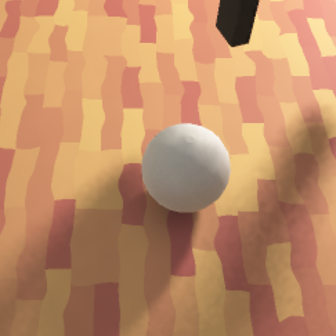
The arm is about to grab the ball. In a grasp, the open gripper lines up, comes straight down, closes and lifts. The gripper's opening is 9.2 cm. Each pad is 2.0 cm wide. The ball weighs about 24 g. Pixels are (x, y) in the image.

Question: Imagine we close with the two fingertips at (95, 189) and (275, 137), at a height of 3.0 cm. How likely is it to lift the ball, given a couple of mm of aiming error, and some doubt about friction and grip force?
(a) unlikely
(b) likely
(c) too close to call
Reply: c
